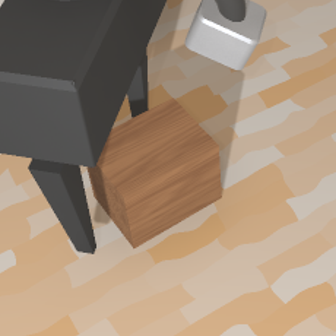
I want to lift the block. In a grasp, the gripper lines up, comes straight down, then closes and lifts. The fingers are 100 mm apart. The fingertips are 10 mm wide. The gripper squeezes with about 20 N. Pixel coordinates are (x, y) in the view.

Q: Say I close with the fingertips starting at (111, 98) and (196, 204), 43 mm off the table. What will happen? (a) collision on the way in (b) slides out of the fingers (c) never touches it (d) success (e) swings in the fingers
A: d
